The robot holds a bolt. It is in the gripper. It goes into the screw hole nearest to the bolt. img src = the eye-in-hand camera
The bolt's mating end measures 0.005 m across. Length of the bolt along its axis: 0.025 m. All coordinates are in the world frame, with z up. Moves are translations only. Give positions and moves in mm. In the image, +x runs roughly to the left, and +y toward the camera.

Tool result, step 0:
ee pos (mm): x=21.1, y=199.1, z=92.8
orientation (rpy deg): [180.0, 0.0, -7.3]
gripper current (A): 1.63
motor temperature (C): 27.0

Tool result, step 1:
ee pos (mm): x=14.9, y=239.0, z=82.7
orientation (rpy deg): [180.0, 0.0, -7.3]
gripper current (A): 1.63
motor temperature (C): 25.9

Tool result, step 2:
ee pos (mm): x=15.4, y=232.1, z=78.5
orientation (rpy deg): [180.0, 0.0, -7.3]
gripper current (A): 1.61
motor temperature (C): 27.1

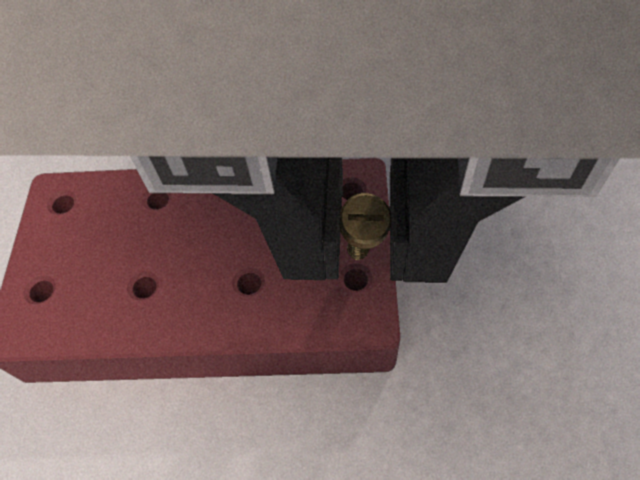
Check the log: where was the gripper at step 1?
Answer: x=14.9, y=239.0, z=82.7
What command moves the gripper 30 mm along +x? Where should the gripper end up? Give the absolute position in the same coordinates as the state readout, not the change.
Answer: x=45.4, y=232.1, z=78.5
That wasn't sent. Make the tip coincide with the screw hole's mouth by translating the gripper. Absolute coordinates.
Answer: x=16.3, y=235.8, z=71.9
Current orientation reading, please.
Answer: [180.0, 0.0, -7.3]
